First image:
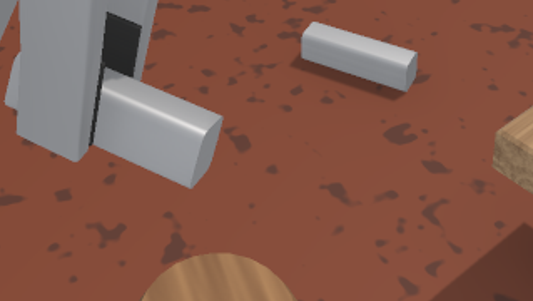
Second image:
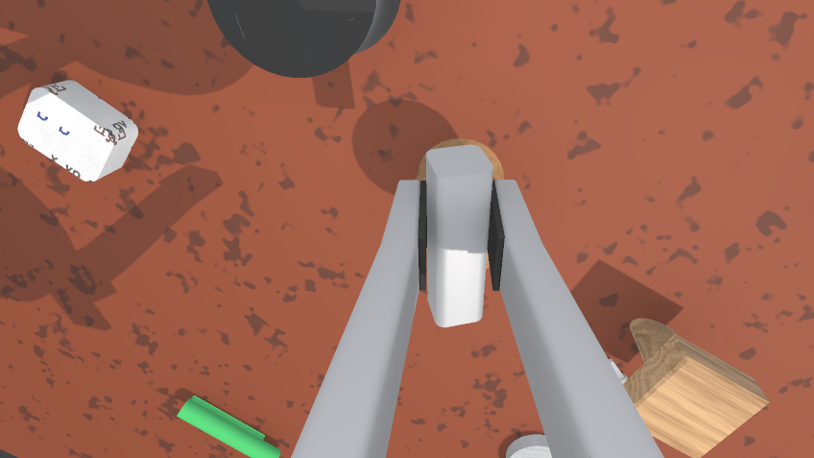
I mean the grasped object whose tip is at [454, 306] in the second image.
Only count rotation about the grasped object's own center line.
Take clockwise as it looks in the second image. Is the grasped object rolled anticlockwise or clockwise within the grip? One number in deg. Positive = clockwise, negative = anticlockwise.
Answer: -14
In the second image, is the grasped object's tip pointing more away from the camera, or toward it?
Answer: away
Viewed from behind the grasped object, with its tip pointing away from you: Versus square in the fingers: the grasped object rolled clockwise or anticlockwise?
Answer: anticlockwise
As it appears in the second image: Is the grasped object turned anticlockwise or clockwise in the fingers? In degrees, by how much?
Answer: anticlockwise, 14°
